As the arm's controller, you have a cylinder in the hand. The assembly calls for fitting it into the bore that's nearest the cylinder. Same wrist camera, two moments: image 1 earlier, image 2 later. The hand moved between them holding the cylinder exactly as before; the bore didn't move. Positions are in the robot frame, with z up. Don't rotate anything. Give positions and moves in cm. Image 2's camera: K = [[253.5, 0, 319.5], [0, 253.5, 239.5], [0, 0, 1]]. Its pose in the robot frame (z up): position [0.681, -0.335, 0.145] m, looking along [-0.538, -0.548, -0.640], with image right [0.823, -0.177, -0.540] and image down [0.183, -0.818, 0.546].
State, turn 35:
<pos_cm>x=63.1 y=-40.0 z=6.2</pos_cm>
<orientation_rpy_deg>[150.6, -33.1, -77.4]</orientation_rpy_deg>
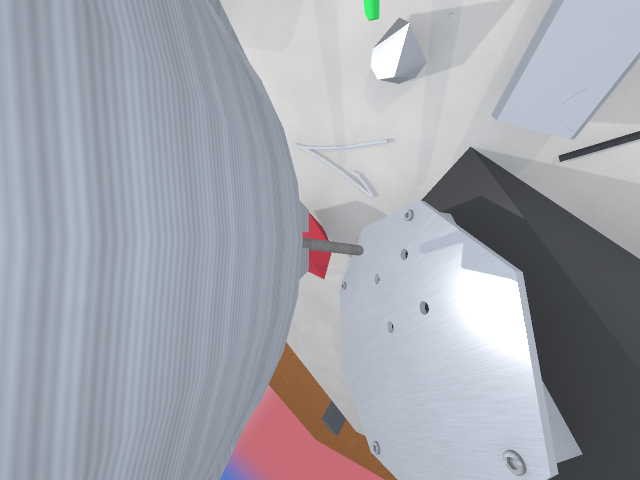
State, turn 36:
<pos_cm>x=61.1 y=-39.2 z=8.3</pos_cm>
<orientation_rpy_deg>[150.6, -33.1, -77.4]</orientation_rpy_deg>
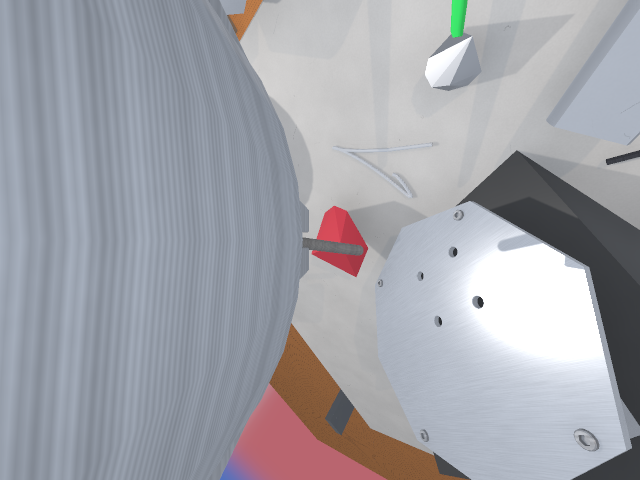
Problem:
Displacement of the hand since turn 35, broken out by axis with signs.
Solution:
x=-2.0 y=0.8 z=2.1
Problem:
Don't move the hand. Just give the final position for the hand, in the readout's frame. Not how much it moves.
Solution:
x=61.1 y=-39.2 z=8.3
